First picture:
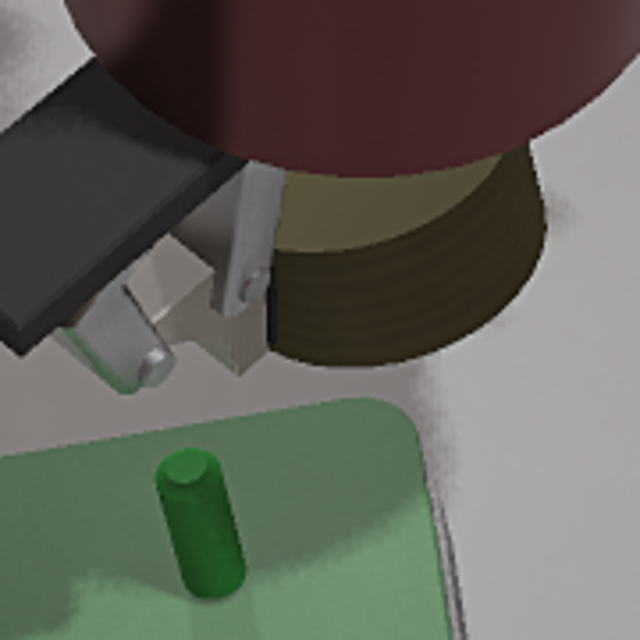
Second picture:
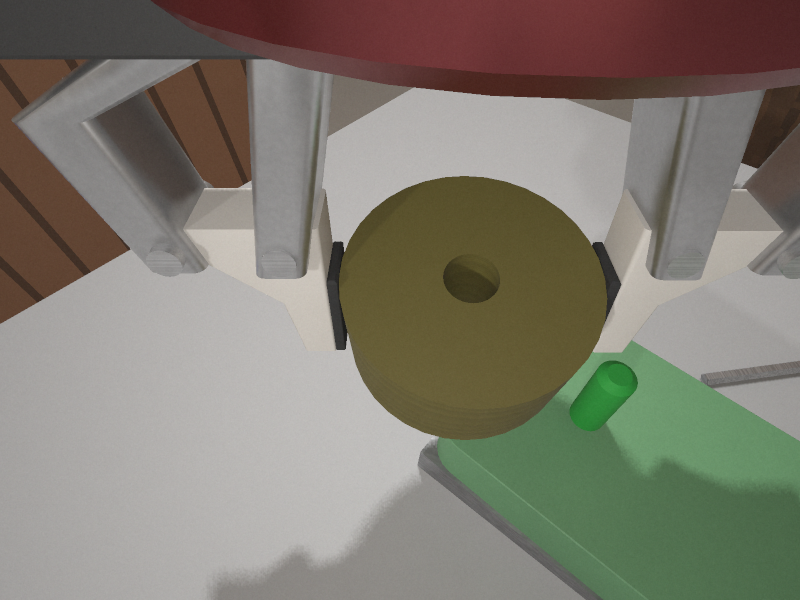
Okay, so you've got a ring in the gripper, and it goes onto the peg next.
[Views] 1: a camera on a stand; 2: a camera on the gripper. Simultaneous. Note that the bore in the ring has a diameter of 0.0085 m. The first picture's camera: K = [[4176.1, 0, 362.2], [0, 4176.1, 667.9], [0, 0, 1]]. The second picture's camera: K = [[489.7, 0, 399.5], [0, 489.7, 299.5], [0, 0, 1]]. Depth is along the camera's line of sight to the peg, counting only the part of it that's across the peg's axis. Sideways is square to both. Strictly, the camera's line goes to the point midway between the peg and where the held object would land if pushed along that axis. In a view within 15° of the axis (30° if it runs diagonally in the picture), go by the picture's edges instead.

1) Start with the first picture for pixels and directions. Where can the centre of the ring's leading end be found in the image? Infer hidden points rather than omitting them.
(383, 248)

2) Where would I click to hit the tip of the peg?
(186, 466)

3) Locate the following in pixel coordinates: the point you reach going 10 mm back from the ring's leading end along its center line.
(365, 188)

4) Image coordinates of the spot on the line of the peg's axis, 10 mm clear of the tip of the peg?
(172, 413)

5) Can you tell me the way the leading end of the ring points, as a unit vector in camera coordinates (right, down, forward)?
[0.21, 0.63, 0.74]

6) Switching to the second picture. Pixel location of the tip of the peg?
(619, 374)

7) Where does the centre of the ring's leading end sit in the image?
(458, 330)

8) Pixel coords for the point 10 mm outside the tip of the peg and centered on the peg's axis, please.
(639, 350)

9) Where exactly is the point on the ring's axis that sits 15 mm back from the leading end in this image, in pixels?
(468, 291)

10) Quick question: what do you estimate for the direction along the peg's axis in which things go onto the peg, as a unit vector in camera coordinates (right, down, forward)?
[0.01, 0.57, 0.82]

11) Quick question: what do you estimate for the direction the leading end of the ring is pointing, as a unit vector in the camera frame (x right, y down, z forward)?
[0.01, 0.46, 0.89]

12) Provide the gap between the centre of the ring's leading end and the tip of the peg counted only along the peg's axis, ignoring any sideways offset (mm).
11.3 mm

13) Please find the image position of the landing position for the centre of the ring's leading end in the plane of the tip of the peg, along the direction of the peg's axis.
(453, 359)

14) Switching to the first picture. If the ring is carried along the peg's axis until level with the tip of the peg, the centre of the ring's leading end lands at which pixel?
(395, 309)

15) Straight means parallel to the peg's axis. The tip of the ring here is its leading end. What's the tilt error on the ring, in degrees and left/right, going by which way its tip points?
4° right

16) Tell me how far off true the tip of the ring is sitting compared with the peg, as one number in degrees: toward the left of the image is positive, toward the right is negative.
-4°

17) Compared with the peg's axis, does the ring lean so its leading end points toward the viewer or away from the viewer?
Toward

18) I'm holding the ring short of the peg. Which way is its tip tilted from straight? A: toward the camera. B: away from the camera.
A

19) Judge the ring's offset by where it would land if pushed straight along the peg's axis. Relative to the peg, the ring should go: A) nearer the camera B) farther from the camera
A

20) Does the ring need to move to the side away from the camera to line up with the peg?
No

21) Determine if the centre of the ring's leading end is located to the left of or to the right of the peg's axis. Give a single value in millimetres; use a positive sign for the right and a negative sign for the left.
28.5

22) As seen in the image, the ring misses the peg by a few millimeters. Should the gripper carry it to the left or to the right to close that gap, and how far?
To the left, 28.5 mm
